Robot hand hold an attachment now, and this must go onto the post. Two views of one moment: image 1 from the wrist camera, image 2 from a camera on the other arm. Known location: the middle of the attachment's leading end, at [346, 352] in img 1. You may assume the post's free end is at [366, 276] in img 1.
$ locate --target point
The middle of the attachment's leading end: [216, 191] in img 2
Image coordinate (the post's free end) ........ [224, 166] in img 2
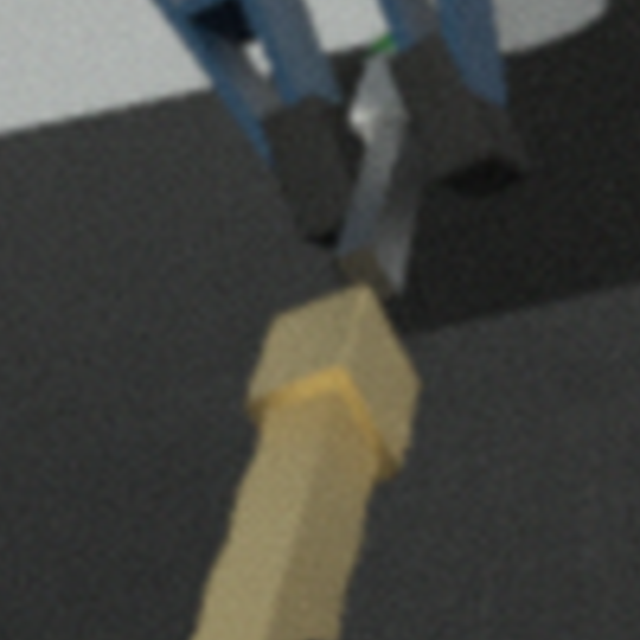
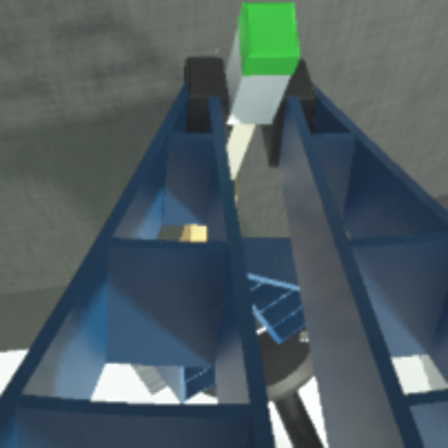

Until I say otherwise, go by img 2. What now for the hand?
It's lined up and straight, so guide it straight on.
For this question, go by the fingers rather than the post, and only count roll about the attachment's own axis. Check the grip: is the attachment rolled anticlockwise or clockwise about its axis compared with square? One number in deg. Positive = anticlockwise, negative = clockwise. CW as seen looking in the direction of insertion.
32
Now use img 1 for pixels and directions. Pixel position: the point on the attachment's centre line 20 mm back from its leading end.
[316, 459]
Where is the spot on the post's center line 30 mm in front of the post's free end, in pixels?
[327, 421]
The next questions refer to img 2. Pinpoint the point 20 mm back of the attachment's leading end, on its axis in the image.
[206, 216]
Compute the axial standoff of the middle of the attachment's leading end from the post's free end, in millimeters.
16.7
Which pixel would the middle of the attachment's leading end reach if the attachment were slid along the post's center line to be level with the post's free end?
[224, 166]
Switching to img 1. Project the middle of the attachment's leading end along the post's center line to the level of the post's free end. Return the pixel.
[367, 276]
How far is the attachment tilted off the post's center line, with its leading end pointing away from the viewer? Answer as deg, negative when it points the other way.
0
